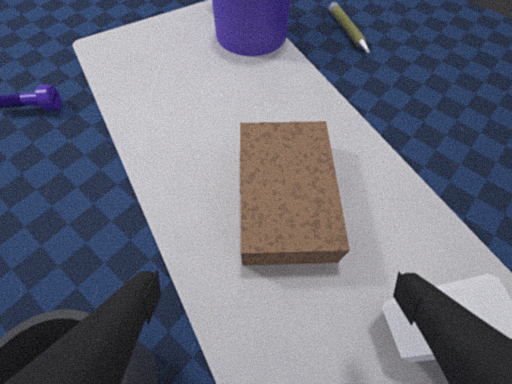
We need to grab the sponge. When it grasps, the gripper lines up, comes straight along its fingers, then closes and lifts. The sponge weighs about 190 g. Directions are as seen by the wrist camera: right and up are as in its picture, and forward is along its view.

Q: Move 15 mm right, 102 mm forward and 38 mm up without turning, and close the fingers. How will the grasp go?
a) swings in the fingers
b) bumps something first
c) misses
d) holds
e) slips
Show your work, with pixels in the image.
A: Open fingertips: (223, 191) and (352, 192)
Their height above the table: 22 mm
Way in: clear.
The fingers overlap it by 21 mm from their tips.
Width at the pads: 71 mm
Once gripped, the pads press on it head-on.
Weight: about 190 g
Center of mass: (286, 189)
The pads can hold that.
Answer: d

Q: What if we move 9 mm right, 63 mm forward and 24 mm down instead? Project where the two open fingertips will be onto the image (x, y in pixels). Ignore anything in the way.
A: (206, 291) and (362, 292)

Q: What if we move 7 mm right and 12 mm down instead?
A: (176, 312) and (412, 313)
